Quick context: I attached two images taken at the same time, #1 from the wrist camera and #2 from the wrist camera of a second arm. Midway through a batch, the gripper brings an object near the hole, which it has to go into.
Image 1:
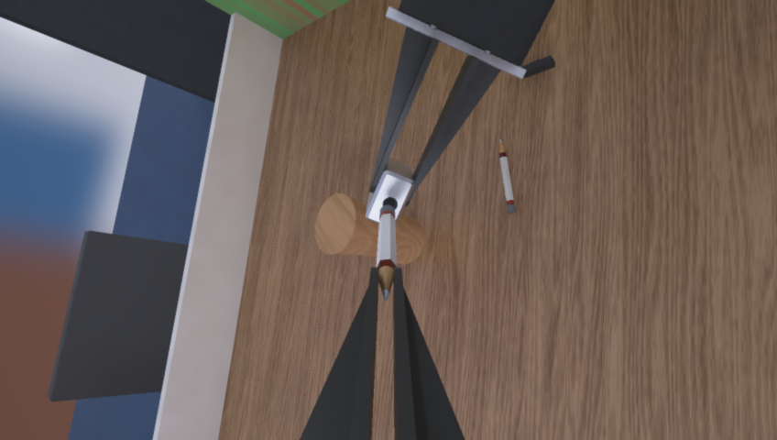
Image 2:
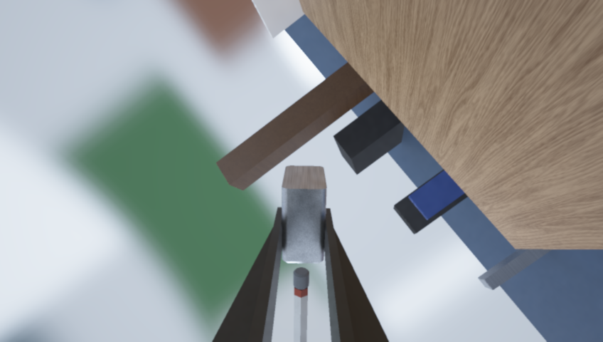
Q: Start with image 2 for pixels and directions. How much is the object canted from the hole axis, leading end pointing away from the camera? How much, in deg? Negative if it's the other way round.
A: 0

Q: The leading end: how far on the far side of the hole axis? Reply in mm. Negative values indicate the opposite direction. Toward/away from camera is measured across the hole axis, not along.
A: -0.6
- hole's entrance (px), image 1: [390, 204]
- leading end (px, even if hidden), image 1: [387, 211]
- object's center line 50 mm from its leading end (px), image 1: [386, 245]
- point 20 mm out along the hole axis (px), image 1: [390, 215]
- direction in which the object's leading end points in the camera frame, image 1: [0.00, -0.36, 0.93]
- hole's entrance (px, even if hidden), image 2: [305, 244]
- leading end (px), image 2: [301, 271]
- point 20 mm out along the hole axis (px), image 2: [304, 274]
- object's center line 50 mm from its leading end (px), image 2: [300, 338]
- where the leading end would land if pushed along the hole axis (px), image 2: [301, 245]
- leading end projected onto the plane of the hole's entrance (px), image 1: [387, 202]

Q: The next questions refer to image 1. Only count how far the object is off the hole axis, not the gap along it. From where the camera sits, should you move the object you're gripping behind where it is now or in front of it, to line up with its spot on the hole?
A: Behind

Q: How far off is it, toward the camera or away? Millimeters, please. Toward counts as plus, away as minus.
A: +1.3 mm

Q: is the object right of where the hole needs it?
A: no

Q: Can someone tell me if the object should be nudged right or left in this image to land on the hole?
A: It should be nudged right.
